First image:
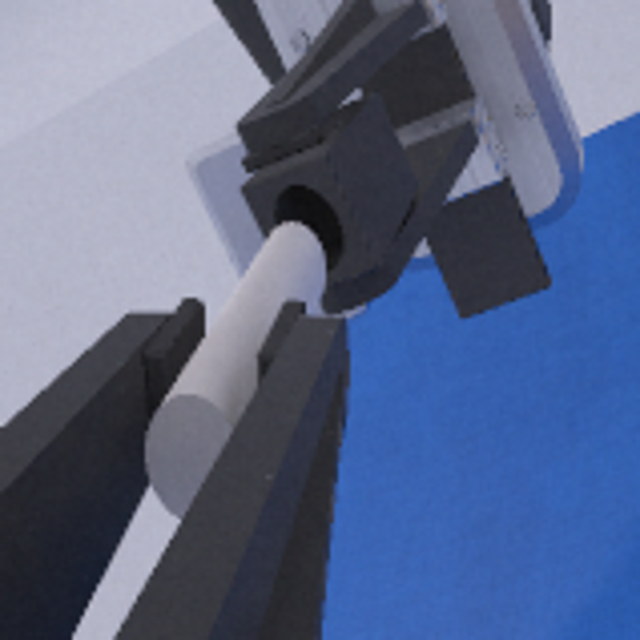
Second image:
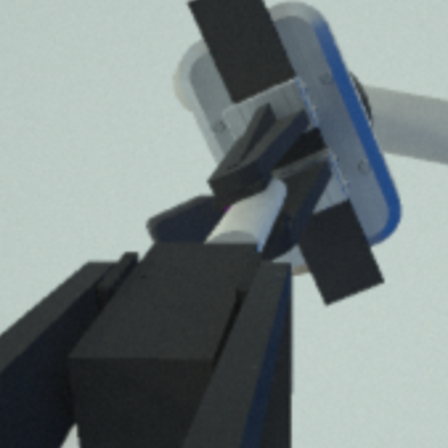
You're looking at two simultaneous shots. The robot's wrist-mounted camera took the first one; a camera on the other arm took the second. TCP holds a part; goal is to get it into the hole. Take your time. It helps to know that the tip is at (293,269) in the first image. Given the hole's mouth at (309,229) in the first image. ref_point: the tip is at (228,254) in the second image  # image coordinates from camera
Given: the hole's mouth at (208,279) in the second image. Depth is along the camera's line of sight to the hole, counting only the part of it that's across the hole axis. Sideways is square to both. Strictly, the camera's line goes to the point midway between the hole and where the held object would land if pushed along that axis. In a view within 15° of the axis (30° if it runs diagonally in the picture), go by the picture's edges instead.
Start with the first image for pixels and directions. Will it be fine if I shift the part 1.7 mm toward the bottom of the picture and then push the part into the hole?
No. That move goes the wrong way. Swing the part's tail end 3 degrees left, pivoting on its tip. Roll it 23 degrees counterclockwise, as seen from its tail end. Move the part 1.7 mm toward the top of the picture. Then push it straight in.
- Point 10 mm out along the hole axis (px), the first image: (294,250)
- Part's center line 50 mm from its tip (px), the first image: (215,417)
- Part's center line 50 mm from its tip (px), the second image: (258,203)
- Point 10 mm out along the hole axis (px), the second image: (217,260)
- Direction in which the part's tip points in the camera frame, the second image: [-0.03, 0.31, -0.95]
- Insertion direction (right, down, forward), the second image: [-0.03, 0.37, -0.93]
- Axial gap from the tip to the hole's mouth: 12.9 mm
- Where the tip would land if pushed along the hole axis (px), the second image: (217,277)
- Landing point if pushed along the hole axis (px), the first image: (313,241)

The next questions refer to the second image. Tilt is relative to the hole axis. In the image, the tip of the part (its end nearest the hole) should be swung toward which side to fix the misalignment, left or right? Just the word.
right

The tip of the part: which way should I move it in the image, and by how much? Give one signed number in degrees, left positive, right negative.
-2°

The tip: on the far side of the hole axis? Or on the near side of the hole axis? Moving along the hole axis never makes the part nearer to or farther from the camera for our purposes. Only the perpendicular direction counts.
Near side

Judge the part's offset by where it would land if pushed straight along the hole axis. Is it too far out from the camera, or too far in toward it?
Too far in toward the camera, 1.0 mm.
